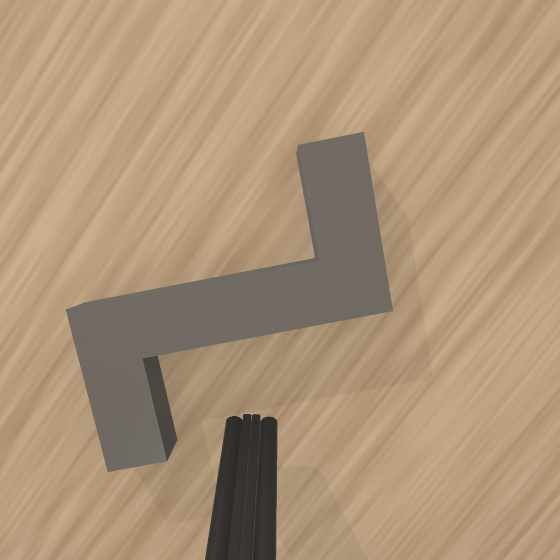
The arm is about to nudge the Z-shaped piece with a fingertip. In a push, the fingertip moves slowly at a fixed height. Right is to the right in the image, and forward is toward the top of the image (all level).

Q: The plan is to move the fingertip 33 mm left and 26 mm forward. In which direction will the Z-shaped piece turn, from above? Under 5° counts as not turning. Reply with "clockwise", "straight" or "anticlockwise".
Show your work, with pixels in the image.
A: The push goes from [252, 437] to [125, 344].
In the image, it goes mostly left.
The center of mass is at [232, 306].
The push's line passes below the center of mass.
Pushing left, below the center of mass, turns it clockwise.
Answer: clockwise
